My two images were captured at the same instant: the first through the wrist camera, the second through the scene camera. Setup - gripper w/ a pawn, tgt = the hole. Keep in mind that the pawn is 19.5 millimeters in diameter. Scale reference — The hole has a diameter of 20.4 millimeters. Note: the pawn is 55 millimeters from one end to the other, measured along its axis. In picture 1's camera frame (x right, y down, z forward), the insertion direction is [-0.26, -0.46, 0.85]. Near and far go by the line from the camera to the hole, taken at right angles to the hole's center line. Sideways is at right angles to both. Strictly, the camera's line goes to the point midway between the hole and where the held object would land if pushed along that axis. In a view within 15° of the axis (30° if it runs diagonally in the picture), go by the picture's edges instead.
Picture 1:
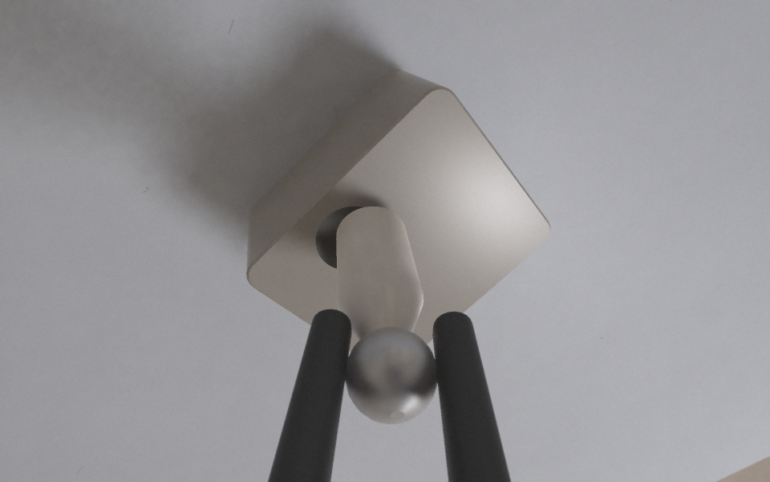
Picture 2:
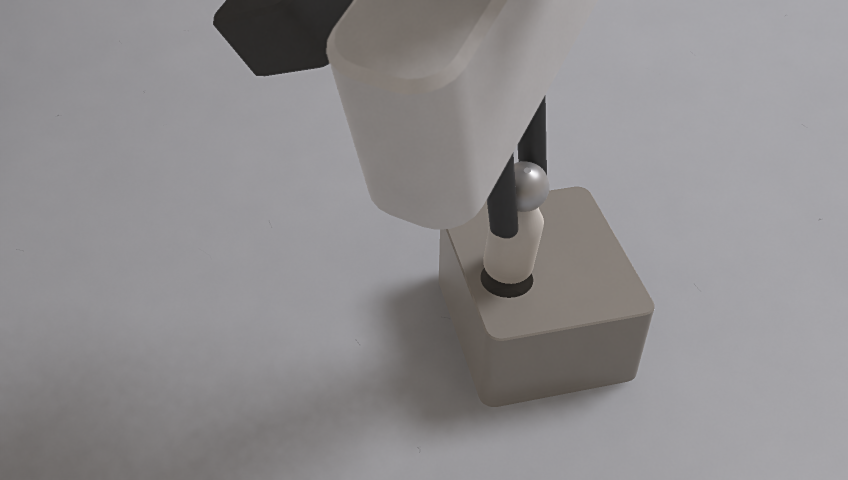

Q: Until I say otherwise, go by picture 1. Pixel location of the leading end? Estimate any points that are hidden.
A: (371, 235)

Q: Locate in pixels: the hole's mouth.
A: (351, 239)

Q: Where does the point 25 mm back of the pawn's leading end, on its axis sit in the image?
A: (380, 296)

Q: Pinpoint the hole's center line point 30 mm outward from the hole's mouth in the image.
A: (376, 300)

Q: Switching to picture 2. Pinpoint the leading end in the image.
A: (508, 263)

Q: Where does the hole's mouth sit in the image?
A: (506, 278)

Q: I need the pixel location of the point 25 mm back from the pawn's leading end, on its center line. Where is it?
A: (516, 224)

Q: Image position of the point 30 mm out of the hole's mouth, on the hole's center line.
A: (512, 220)

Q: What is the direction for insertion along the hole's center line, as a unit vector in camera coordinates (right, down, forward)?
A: [-0.01, 0.73, 0.69]

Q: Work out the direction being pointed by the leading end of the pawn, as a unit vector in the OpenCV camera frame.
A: [-0.04, 0.59, 0.81]

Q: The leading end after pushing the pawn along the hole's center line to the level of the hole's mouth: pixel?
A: (507, 268)

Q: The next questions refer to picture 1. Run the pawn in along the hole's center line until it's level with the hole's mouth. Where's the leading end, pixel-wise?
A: (369, 231)

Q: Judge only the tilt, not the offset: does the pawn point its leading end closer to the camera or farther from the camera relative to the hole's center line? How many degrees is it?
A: 3 degrees closer

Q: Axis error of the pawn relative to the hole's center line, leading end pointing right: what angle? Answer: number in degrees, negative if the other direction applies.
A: 10

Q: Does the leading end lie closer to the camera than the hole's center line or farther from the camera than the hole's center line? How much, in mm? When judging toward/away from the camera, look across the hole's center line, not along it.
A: 0.0 mm
